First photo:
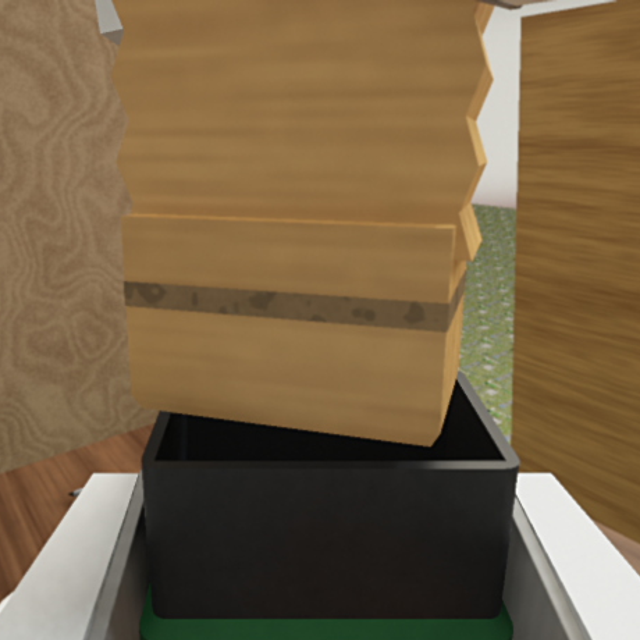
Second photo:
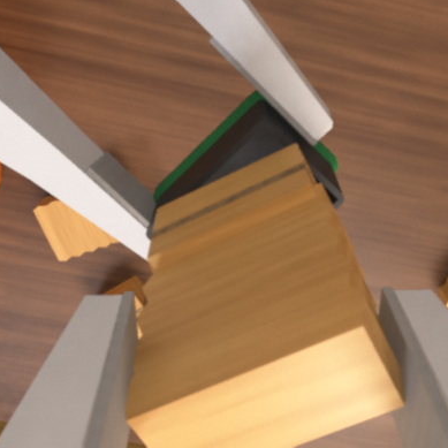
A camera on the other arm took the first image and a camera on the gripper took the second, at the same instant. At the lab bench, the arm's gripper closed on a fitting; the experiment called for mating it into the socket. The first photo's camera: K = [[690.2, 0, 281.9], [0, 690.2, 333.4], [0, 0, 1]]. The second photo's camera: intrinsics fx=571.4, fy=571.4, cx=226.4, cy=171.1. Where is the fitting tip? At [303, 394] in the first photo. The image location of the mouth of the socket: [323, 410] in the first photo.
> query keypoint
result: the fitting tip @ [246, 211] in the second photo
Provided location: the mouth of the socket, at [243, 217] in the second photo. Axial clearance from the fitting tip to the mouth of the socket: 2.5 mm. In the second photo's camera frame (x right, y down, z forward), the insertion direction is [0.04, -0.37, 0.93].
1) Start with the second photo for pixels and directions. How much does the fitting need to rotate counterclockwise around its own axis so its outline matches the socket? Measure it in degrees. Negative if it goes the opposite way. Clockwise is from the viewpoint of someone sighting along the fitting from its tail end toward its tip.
18.6
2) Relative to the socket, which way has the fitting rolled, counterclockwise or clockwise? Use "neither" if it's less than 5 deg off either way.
clockwise
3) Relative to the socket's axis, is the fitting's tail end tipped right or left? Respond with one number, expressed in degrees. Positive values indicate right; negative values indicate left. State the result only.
2.9
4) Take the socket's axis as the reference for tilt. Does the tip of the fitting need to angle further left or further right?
Further right
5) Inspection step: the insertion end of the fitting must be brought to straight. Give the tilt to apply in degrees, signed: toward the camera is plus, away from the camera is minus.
-2.9°
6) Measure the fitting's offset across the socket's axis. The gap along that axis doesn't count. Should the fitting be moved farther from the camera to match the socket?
Yes
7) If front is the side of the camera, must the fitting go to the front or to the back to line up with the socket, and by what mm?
To the back, 3 mm.
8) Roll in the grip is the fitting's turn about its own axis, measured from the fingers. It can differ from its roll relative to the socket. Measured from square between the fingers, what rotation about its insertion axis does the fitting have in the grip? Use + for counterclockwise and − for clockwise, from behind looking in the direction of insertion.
26.6°
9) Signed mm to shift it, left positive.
1 mm
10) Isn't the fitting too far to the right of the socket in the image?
Yes
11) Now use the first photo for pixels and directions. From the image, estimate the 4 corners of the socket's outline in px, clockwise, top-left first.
[184, 372], [452, 372], [506, 461], [153, 461]
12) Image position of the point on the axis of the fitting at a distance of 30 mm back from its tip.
[306, 109]
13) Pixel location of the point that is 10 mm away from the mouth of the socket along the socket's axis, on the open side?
[325, 327]
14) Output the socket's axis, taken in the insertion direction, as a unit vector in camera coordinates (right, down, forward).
[0.00, 0.94, 0.33]
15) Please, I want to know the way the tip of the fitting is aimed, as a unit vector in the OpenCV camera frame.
[0.00, 0.97, 0.26]
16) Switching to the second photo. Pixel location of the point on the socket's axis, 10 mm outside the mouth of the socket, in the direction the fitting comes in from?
[242, 239]
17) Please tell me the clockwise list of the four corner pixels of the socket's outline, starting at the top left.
[150, 234], [263, 126], [338, 199], [225, 296]
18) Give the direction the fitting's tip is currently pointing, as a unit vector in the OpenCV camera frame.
[-0.01, -0.41, 0.91]
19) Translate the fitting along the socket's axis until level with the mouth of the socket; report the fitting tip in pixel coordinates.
[246, 206]
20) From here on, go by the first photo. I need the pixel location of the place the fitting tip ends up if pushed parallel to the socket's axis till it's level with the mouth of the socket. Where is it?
[303, 415]
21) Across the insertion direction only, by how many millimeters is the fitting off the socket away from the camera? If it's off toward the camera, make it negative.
-1 mm
